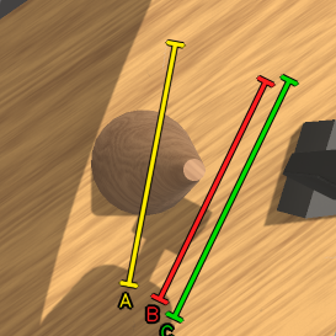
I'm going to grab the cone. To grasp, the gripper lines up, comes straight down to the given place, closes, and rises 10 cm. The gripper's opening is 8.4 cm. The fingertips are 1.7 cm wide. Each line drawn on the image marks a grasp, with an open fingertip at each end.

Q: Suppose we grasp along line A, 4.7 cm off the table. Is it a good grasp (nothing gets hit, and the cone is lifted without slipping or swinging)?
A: Yes
